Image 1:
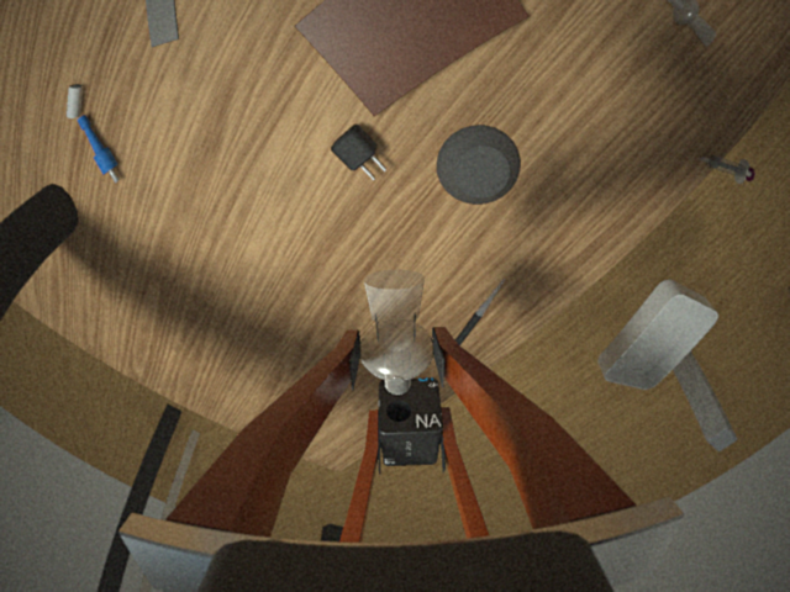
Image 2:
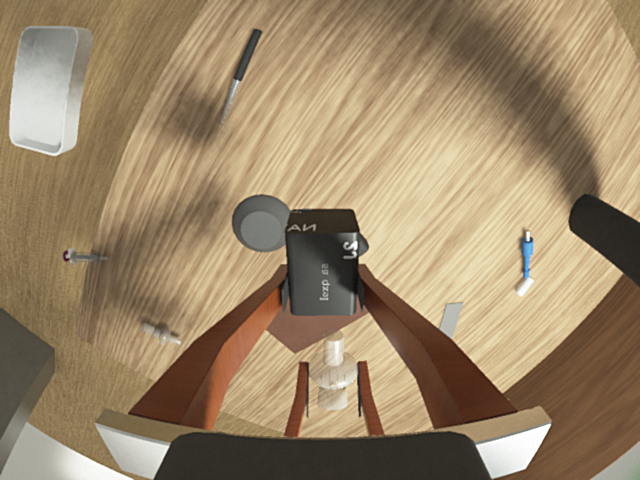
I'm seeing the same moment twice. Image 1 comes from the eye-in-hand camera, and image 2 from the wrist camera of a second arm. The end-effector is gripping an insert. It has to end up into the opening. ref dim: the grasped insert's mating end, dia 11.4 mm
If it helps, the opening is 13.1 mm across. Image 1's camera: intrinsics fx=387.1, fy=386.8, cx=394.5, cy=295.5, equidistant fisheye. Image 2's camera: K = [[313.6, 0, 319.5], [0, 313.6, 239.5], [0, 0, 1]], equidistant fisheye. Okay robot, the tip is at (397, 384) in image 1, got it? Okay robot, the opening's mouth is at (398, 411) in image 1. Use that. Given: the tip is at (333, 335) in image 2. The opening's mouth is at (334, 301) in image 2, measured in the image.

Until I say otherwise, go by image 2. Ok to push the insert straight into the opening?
Yes. It's lined up and straight, so push it straight in.
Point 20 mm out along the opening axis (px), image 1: (398, 389)
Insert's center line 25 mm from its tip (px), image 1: (396, 351)
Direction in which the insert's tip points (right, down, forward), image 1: [0.02, 0.73, 0.68]
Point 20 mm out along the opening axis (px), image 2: (333, 330)
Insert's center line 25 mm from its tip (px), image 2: (333, 365)
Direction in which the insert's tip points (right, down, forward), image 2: [-0.01, -0.92, -0.39]
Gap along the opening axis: 24 mm
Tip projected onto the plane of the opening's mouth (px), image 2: (334, 300)
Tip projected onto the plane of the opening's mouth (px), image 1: (398, 410)
